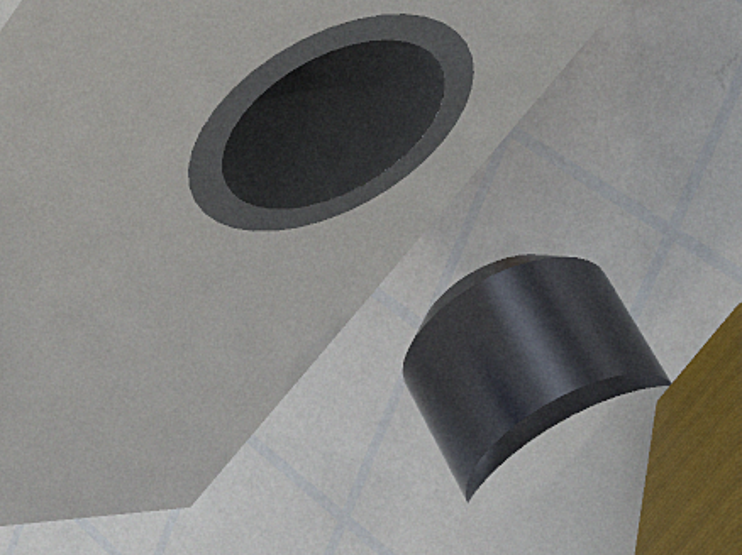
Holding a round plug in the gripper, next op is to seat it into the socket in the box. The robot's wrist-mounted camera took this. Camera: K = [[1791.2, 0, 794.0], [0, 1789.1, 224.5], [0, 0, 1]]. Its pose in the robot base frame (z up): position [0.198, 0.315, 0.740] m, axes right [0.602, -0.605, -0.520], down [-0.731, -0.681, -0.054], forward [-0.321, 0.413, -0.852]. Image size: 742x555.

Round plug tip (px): (493, 305)
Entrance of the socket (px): (336, 126)
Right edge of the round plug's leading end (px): (561, 267)
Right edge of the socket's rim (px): (439, 64)
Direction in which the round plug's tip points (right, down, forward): [-0.50, -0.74, 0.45]
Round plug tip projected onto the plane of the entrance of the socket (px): (411, 181)
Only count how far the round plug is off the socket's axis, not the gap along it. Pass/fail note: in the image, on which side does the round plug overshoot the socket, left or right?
Right
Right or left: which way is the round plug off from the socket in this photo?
It's off to the right.
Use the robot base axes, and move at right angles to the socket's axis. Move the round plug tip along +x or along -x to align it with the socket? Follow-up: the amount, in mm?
+x, 3.9 mm
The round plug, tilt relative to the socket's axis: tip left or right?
Right
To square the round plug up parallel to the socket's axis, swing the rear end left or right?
Right
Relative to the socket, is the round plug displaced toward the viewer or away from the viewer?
Away from the viewer
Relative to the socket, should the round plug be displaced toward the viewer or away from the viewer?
Toward the viewer
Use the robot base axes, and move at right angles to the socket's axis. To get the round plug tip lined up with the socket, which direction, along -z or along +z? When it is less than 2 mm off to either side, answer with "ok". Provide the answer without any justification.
+z
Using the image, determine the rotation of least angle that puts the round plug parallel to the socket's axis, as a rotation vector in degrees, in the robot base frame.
[5, 0, 1]
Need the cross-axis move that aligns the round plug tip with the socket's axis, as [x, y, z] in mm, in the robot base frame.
[3.9, -0.3, 9.9]
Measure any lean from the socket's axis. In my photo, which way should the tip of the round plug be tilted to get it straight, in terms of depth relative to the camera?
Toward the camera
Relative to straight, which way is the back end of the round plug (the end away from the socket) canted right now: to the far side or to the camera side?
Camera side
